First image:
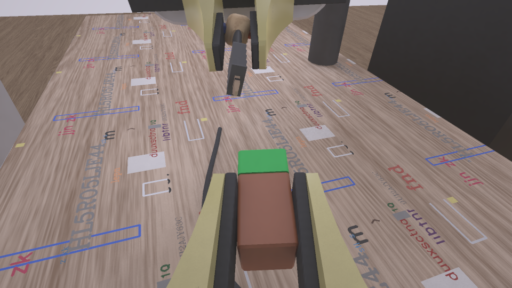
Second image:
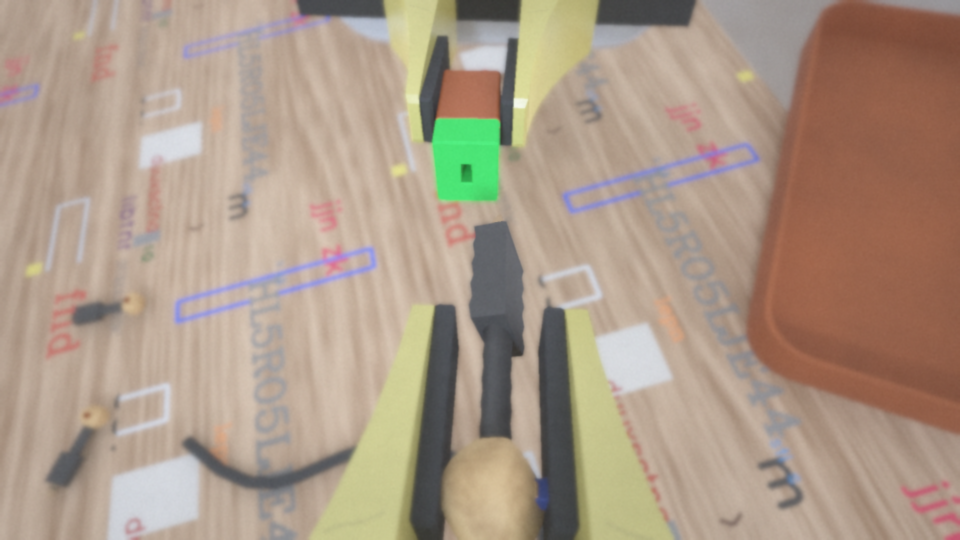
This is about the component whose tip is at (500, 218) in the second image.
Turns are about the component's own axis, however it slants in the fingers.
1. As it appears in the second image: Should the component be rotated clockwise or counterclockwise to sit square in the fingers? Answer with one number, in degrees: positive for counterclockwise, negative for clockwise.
-14.9

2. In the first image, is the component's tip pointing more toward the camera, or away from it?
Toward
